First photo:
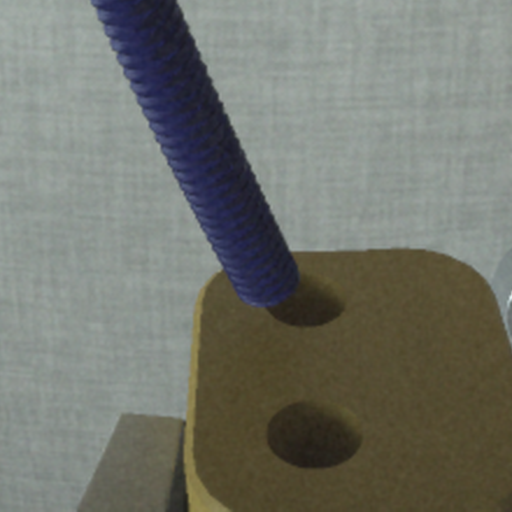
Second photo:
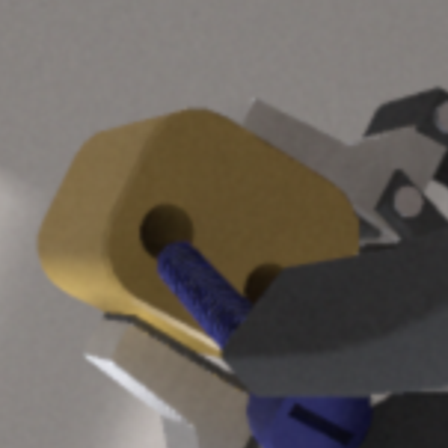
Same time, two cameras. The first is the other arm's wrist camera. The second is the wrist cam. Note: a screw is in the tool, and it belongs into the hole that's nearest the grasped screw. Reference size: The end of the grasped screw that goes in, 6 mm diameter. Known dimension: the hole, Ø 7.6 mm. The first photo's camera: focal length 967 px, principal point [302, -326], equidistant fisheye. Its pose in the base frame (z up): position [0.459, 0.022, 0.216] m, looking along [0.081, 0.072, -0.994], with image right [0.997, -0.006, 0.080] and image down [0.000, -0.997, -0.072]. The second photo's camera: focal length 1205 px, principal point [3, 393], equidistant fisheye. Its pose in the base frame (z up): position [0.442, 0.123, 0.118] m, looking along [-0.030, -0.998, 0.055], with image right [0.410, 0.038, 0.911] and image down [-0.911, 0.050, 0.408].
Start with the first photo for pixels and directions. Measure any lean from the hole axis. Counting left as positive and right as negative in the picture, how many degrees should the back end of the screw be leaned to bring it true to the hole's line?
-17°
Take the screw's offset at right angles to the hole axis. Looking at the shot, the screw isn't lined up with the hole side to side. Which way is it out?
Left
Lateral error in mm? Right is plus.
-3 mm
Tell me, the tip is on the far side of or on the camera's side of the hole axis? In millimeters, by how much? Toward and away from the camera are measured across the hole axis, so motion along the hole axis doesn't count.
Camera's side, 2 mm
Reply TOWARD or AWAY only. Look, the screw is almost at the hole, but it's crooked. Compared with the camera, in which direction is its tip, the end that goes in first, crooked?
AWAY
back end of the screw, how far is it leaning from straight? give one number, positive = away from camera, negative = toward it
-7°
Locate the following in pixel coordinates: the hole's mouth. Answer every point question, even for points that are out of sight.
[305, 299]
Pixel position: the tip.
[269, 283]
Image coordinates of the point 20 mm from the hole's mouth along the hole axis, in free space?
[308, 129]
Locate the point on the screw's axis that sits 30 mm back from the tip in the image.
[146, 27]
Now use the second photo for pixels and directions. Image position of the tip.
[178, 262]
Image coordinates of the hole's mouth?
[166, 232]
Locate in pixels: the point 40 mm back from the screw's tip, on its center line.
[301, 401]
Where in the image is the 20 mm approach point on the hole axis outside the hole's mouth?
[228, 233]
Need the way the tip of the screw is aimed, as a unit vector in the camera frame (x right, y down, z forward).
[-0.17, -0.43, 0.89]
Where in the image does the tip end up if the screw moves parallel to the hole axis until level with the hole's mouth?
[167, 261]
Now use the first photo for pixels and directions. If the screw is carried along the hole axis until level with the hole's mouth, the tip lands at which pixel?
[269, 313]
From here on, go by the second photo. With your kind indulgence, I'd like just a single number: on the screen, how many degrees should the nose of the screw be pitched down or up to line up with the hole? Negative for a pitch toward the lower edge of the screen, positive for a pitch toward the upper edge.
-18°
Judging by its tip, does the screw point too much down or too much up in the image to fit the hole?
up
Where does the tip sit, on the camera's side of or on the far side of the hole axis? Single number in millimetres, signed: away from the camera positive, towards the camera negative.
0
